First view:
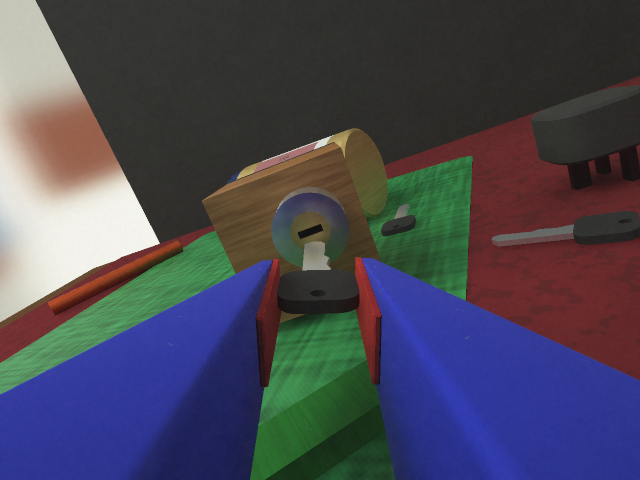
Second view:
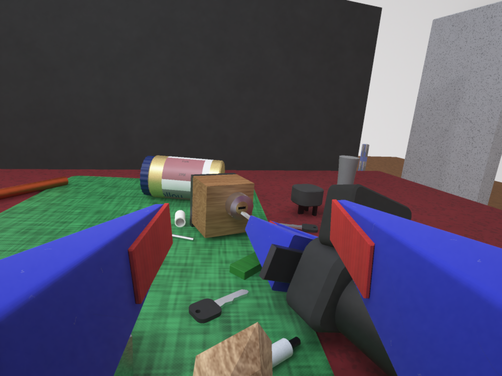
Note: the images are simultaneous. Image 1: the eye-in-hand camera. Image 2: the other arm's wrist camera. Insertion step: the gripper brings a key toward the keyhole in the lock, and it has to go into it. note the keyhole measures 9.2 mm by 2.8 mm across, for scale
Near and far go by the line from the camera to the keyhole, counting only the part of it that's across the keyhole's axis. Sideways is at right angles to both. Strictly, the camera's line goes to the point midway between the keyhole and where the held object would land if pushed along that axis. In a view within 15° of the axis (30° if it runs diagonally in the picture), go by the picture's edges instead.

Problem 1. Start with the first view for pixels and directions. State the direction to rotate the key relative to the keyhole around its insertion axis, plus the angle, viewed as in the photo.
counterclockwise, 20°
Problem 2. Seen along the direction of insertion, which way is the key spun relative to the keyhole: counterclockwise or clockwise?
It's spun clockwise.
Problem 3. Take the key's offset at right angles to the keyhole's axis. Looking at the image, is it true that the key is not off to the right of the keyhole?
No
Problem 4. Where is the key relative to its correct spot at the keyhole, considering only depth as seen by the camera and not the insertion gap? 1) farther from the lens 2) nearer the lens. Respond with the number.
1
